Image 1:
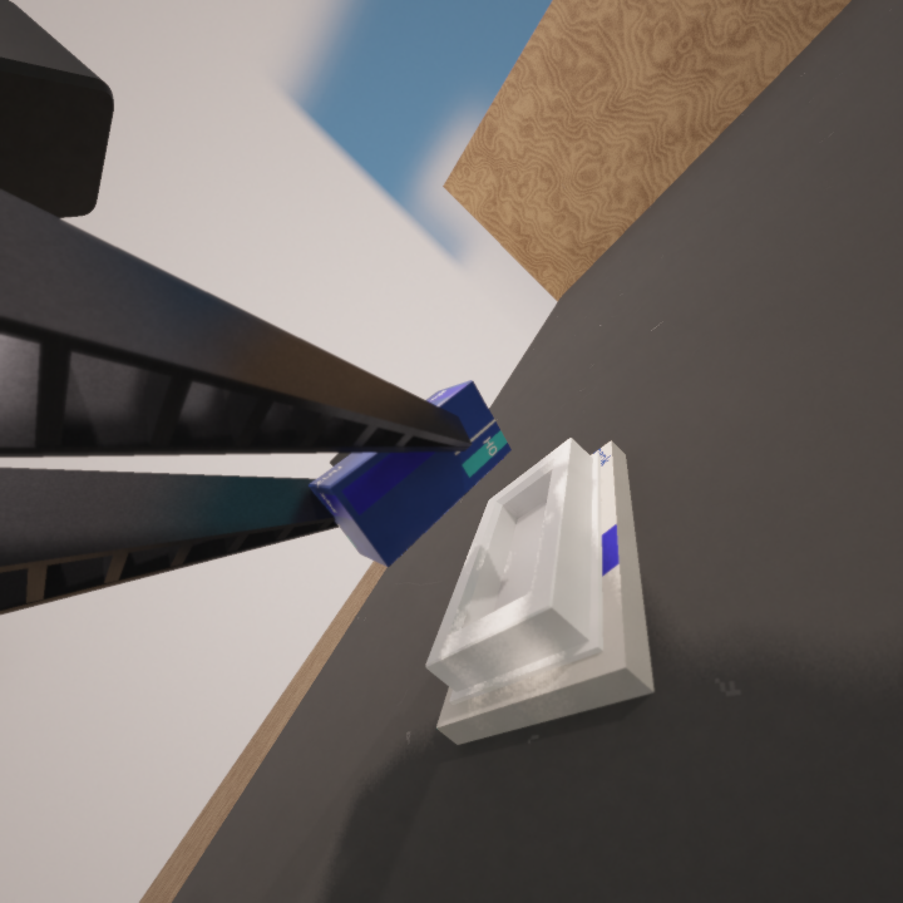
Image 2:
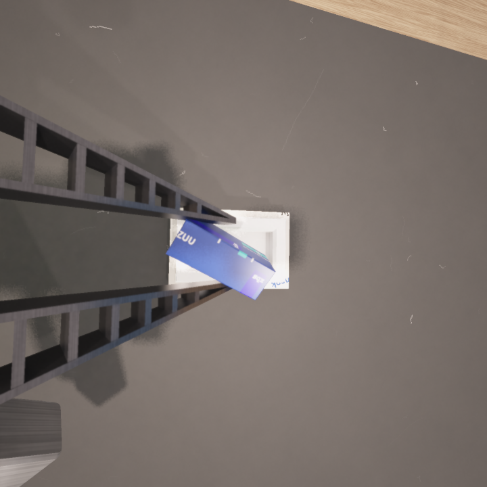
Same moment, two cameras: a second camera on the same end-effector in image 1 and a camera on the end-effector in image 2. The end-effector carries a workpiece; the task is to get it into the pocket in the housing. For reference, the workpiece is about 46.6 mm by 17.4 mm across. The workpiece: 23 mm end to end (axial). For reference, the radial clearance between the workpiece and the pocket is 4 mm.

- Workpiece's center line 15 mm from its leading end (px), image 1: [410, 456]
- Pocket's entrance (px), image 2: [233, 249]
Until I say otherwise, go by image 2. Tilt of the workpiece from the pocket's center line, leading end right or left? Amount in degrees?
Left, 0.4°
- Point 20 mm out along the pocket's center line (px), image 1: [458, 490]
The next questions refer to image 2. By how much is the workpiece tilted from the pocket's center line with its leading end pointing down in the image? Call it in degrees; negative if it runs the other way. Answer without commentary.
-18.9
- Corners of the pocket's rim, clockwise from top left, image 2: [191, 228], [273, 231], [273, 268], [190, 268]
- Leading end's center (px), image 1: [439, 501]
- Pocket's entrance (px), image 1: [508, 534]
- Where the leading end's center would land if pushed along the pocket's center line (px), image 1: [500, 555]
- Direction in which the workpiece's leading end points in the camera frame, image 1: [0.50, 0.82, 0.28]
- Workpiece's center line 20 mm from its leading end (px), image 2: [223, 260]
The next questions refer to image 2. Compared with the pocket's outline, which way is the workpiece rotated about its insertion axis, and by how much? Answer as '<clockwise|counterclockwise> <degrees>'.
clockwise 29.7
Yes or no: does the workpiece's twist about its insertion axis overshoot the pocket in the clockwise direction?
Yes
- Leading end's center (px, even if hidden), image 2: [221, 247]
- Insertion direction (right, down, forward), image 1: [0.74, 0.67, 0.12]
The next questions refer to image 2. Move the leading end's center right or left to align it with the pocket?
Right
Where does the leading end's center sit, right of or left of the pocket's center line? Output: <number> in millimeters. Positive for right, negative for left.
-8
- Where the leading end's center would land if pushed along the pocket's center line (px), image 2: [220, 247]
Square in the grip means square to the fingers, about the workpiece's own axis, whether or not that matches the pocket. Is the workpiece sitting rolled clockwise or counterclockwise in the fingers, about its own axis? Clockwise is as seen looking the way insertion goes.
Clockwise
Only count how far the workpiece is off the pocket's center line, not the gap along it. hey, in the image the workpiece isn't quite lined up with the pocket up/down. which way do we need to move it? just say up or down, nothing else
down
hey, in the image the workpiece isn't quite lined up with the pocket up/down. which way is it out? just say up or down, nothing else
up
